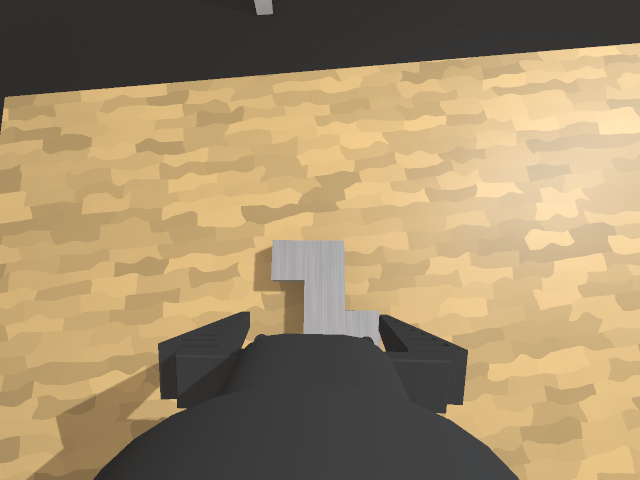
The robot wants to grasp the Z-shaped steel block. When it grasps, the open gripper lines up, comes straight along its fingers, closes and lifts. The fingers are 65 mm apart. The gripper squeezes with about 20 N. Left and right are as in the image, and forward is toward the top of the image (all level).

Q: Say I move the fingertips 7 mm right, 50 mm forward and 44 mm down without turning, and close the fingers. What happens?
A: A finger hits the Z-shaped steel block on the way in.
